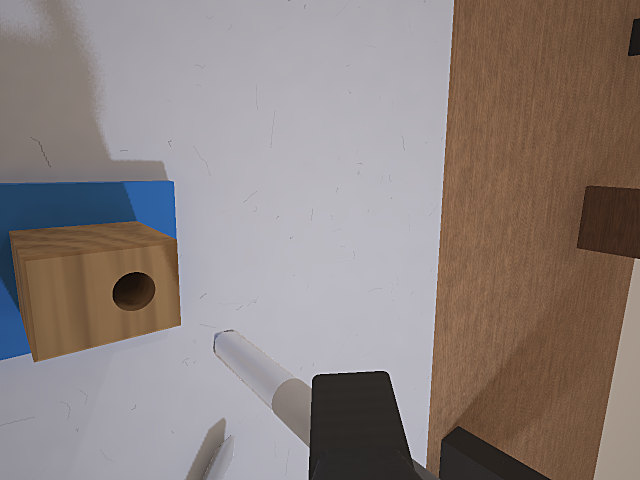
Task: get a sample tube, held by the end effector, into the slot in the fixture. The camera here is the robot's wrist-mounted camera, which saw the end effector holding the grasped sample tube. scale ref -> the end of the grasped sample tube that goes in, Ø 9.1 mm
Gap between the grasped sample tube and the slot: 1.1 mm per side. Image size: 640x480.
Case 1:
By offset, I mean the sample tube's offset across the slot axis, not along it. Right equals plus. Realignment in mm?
-20.7 mm
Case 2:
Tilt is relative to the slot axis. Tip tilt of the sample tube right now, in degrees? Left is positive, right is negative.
-4°
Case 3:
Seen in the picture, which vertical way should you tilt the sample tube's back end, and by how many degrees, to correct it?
Down, 3°
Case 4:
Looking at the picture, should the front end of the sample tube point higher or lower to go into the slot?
higher
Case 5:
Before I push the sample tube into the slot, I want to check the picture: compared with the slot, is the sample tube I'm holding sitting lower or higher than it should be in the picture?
lower
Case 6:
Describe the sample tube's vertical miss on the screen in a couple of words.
Too far down
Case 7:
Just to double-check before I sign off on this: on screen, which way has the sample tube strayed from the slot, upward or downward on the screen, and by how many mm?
Downward, 17.9 mm
